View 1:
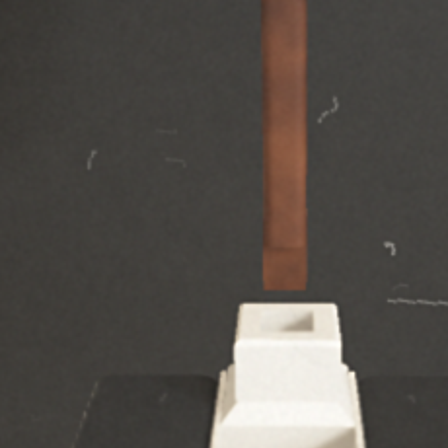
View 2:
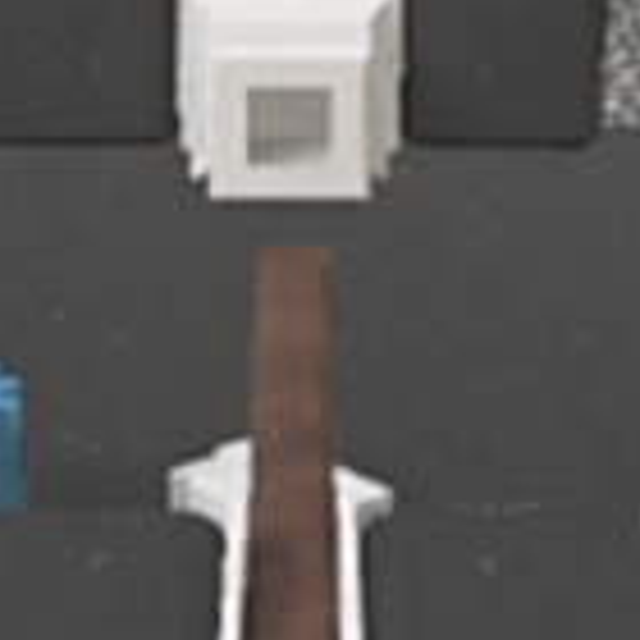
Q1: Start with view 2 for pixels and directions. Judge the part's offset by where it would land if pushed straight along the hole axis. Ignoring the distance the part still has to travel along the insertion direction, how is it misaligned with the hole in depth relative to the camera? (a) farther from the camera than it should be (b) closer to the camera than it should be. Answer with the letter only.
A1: a
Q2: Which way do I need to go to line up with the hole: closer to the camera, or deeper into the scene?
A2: Closer to the camera.
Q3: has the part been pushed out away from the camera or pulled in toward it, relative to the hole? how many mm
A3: pushed out away from the camera, 10 mm
